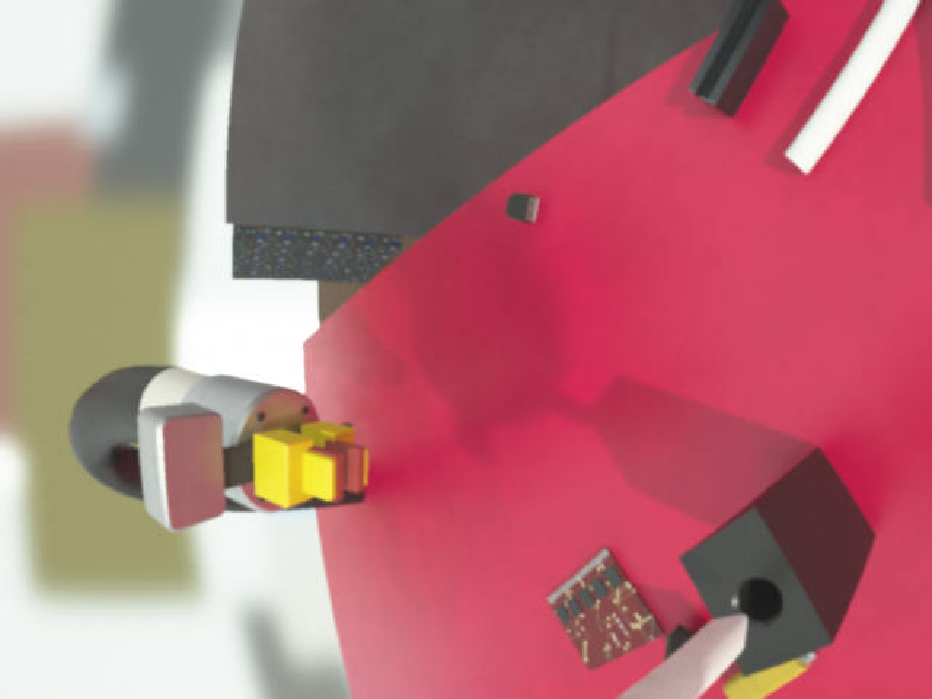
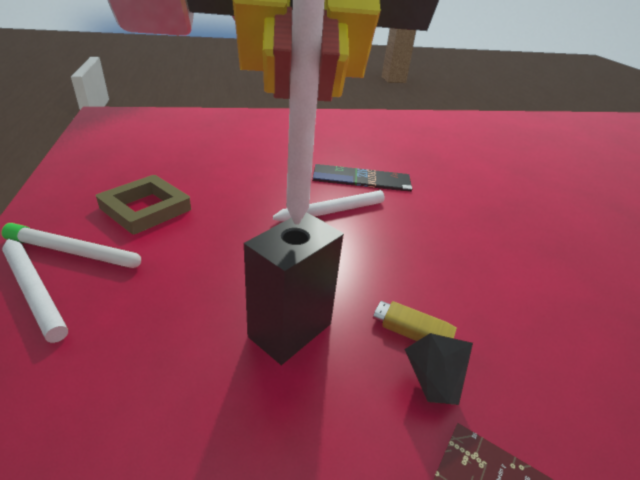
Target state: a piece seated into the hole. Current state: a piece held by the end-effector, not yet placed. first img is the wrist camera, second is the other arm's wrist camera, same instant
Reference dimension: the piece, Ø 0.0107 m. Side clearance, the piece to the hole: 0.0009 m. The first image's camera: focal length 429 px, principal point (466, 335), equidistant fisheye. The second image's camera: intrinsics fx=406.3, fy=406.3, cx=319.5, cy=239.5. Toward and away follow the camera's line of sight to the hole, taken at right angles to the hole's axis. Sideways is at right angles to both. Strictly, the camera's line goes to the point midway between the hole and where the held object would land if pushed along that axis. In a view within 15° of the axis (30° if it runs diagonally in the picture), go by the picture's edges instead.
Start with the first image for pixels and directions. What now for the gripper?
It's lined up and straight, so push it straight in.
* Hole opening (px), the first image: (757, 602)
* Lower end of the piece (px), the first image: (742, 618)
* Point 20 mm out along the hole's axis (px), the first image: (718, 644)
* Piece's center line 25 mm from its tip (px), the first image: (683, 677)
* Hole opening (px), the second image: (295, 236)
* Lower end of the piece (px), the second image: (296, 223)
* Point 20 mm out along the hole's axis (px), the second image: (297, 200)
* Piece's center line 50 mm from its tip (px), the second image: (302, 120)
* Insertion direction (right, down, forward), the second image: [-0.08, 0.80, 0.59]
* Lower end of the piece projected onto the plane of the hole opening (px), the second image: (296, 236)
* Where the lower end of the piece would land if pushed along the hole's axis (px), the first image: (756, 603)
